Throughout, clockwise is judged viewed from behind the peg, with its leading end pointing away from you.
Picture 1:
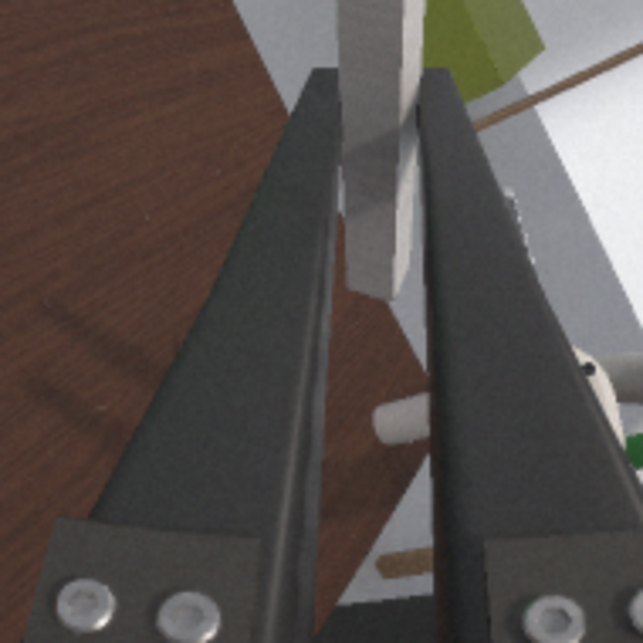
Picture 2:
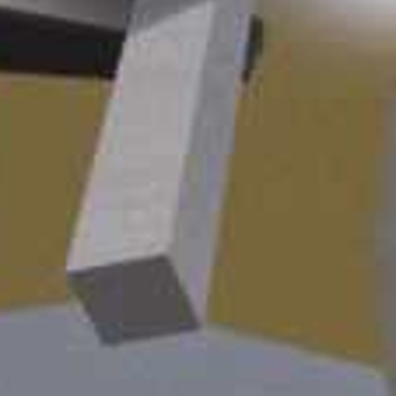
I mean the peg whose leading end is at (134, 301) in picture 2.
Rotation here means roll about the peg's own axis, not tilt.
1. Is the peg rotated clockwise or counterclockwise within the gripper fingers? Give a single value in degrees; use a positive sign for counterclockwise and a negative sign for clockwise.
-20
